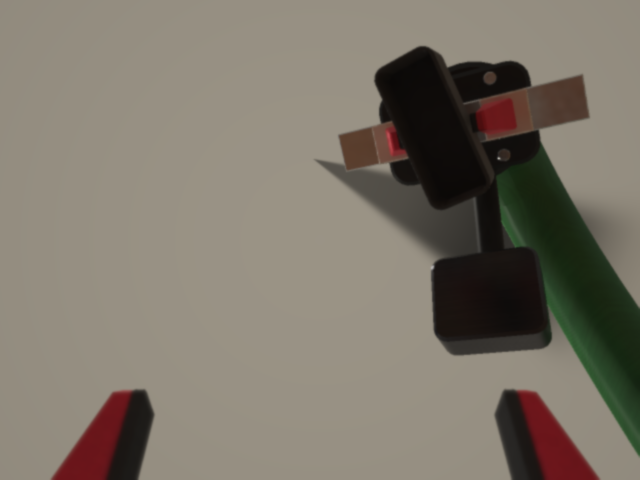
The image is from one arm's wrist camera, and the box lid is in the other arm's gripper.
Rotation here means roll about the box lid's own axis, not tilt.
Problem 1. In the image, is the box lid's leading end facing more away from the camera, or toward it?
toward
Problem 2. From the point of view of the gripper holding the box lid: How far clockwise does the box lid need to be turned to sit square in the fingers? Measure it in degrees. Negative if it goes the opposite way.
-13
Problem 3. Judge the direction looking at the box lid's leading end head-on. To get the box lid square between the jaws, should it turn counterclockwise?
no
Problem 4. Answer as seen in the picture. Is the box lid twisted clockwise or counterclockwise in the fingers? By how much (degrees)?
counterclockwise, 13°
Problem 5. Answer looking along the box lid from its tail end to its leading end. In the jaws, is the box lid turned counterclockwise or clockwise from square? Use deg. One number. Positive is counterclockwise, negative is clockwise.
-13
